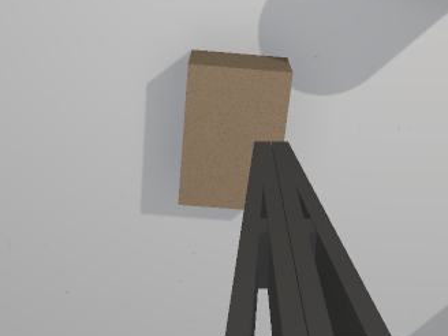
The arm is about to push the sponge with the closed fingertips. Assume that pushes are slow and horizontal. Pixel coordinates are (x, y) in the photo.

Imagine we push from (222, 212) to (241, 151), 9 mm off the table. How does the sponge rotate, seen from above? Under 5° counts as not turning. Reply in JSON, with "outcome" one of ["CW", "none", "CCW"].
{"outcome": "CCW"}
